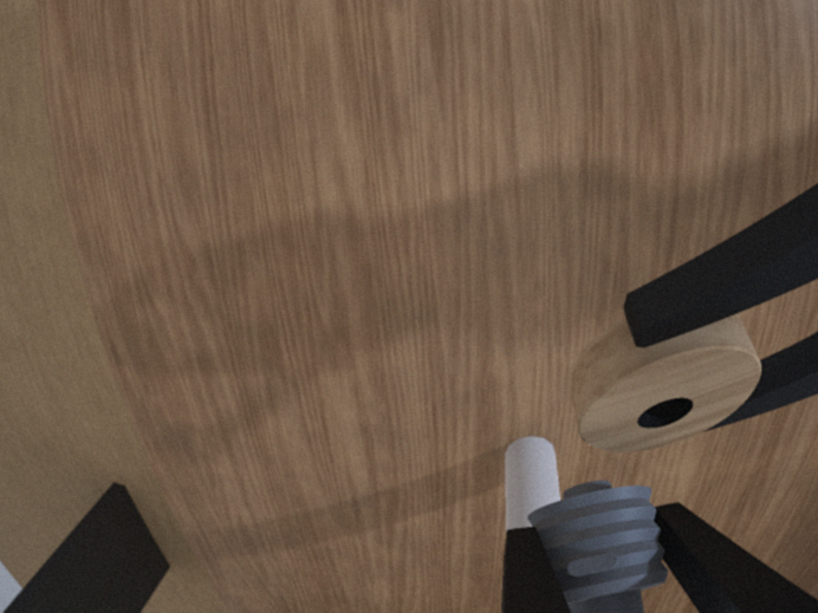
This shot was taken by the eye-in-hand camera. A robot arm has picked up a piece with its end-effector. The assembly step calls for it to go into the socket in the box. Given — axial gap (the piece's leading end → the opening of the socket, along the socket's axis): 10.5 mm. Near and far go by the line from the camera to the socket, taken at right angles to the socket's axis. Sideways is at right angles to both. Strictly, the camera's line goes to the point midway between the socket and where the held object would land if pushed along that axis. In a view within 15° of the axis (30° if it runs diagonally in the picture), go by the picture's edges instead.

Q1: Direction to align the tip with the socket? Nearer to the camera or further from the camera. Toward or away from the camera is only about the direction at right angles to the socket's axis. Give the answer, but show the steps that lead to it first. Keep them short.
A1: Tip at (586, 488), socket at (665, 413)
Gap along the axis ≈ 10.5 mm
Pushed straight in, it lands at (581, 456)
Its miss has a component of 18.0 px further from the camera
Scale that way ≈ 1.38 px/mm
Offset = 18.0 / 1.38 = 13.0 mm
Answer: Nearer

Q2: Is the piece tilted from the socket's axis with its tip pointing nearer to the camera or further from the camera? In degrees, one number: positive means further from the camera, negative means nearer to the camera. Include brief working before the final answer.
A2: If it were straight, the piece would be seen about 71° from end-on
It's seen about 76° from end-on
Its rear end leans 76 - 71 = 5° further from the camera, so its tip points nearer to the camera
Answer: -5
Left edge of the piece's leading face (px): (563, 493)
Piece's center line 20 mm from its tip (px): (597, 553)
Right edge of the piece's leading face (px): (609, 482)
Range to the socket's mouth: 15.0 cm
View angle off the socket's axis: 65°
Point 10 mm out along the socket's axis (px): (674, 445)
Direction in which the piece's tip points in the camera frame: [-0.01, -0.65, 0.76]
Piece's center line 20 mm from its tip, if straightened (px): (596, 552)
